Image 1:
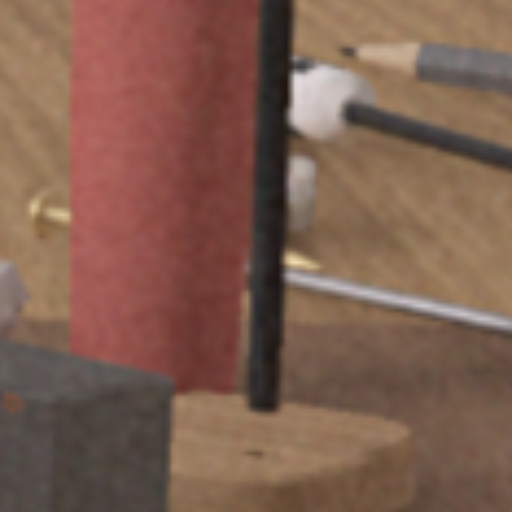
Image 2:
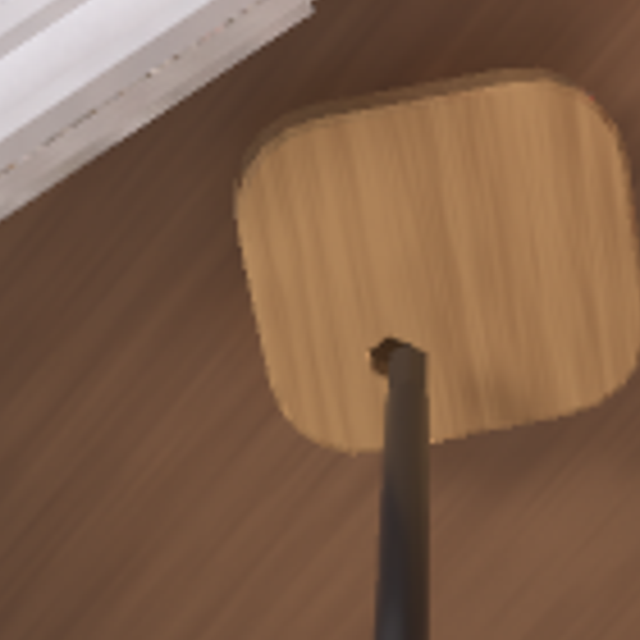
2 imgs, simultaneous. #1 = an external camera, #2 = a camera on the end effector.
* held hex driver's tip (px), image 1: (264, 410)
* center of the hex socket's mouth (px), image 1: (262, 452)
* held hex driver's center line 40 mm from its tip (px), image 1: (274, 58)
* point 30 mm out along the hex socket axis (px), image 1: (278, 184)
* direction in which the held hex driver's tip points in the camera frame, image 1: [-0.08, 0.95, 0.31]
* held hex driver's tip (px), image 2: (408, 362)
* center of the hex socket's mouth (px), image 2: (391, 359)
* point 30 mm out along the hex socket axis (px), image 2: (424, 469)
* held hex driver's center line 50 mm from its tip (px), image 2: (402, 610)
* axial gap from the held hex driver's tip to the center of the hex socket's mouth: 4.5 mm
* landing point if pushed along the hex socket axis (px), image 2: (403, 347)
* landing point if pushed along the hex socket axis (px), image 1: (261, 449)
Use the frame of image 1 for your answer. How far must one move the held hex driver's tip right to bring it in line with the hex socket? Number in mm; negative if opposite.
+0.1
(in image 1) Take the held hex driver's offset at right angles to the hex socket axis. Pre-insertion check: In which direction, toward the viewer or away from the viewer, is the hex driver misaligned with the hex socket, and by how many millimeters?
Away from the viewer, 1.6 mm
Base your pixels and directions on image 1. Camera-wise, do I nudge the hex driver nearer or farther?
nearer
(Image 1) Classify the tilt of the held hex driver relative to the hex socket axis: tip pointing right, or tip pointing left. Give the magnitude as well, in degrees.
right, 1°
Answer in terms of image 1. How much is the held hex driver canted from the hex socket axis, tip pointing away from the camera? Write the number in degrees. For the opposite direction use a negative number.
+7
